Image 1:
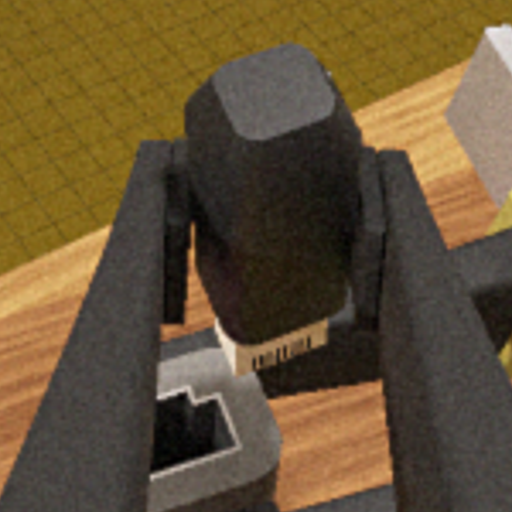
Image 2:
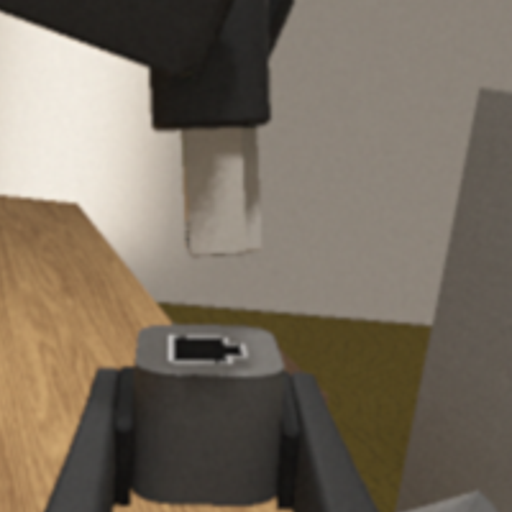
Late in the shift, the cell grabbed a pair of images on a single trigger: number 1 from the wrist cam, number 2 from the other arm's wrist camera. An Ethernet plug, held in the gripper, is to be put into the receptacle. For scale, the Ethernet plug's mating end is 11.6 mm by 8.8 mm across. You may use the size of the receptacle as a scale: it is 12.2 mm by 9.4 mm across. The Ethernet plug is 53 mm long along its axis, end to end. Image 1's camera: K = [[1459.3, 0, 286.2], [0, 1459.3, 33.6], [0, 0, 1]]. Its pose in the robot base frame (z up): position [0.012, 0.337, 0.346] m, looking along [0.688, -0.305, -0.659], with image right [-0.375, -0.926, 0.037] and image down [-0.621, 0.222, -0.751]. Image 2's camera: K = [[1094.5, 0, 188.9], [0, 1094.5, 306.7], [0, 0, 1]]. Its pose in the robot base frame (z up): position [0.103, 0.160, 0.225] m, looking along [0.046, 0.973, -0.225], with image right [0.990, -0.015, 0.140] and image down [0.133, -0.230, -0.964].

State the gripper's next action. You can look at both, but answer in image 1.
Swing the Ethernet plug's rear end 3° right and 6° farther from the camera, pivoting on its tip. Shift the Ethernet plug 9.9 mm left and 5.7 mm closer to the camera. Then slide it straight in.
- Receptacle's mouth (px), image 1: (181, 436)
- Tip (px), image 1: (270, 337)
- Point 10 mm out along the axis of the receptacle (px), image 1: (182, 396)
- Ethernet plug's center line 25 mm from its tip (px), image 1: (271, 236)
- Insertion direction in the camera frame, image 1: [-0.07, 0.68, 0.73]
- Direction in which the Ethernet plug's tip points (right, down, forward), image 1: [-0.01, 0.60, 0.80]
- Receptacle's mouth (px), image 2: (199, 349)
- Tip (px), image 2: (215, 251)
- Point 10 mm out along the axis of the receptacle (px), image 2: (201, 277)
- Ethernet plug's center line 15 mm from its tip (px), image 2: (209, 128)
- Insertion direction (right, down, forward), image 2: [-0.03, 0.97, 0.22]
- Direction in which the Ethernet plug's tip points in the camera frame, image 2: [0.05, 0.99, 0.13]
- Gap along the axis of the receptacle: 15.5 mm
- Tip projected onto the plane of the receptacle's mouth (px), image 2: (210, 373)
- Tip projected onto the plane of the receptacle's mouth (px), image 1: (262, 401)

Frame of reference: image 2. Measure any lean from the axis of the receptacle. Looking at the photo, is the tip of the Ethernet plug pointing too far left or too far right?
It's pointing too far right.

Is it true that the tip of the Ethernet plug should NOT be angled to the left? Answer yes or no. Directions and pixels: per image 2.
no

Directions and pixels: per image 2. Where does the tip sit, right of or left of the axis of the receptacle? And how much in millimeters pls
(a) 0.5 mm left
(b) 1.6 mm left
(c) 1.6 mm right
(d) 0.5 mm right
c
